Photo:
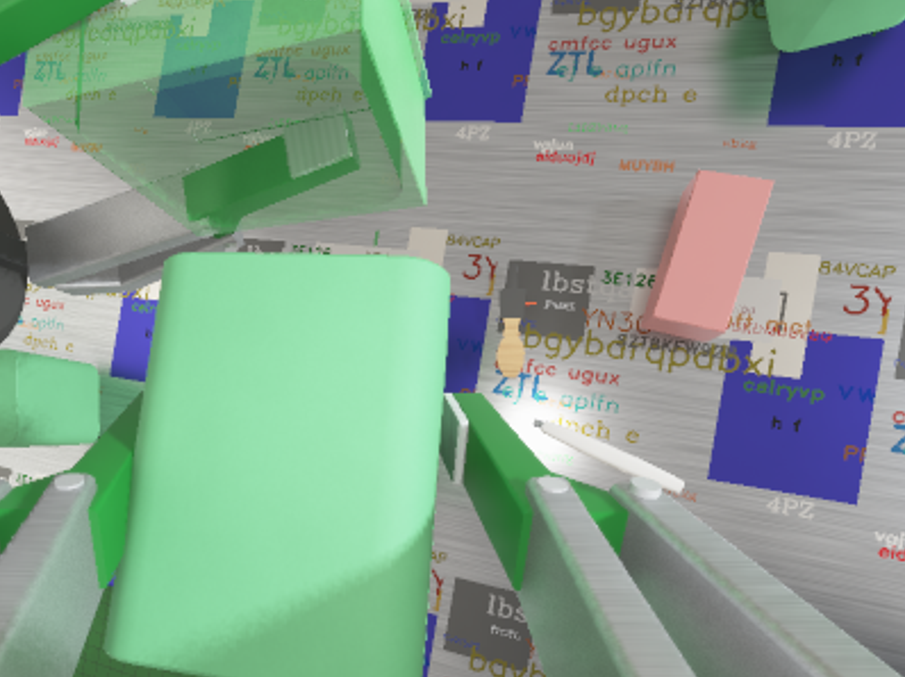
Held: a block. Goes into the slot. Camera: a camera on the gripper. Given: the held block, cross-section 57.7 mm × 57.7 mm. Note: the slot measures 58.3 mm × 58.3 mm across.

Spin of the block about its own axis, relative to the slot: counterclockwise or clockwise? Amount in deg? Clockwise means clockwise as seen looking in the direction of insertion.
clockwise, 7 degrees
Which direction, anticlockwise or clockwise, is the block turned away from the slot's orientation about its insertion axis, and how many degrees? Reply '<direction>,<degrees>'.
clockwise,7
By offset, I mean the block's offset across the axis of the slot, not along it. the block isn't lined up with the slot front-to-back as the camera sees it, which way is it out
back, away from the camera
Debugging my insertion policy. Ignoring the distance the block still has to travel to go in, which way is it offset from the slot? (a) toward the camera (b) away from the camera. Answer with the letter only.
b
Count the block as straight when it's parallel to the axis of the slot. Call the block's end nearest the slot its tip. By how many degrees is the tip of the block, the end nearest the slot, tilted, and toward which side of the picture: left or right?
6° to the right
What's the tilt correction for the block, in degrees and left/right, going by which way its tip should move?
6° left
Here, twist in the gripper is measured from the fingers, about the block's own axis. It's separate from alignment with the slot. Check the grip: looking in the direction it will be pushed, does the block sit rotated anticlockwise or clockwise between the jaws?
It sits rotated anticlockwise between the jaws.
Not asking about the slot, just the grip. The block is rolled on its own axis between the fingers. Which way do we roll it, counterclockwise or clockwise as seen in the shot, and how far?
Clockwise, 12°
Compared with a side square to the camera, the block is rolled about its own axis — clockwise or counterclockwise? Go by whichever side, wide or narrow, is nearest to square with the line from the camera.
counterclockwise
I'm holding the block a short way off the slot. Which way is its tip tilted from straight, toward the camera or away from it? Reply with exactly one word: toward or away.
away
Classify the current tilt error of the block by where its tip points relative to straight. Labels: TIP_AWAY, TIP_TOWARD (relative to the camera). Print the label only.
TIP_AWAY
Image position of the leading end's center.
[320, 305]
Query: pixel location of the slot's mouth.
[254, 164]
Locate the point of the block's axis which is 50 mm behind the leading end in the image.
[296, 526]
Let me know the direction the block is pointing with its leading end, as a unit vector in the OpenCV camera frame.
[0.11, -0.98, 0.17]
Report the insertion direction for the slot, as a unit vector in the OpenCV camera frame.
[0.01, -0.99, 0.12]
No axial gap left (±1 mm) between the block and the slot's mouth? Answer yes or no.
no
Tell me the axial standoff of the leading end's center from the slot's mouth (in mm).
29.7 mm
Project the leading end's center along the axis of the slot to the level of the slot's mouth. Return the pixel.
[321, 182]
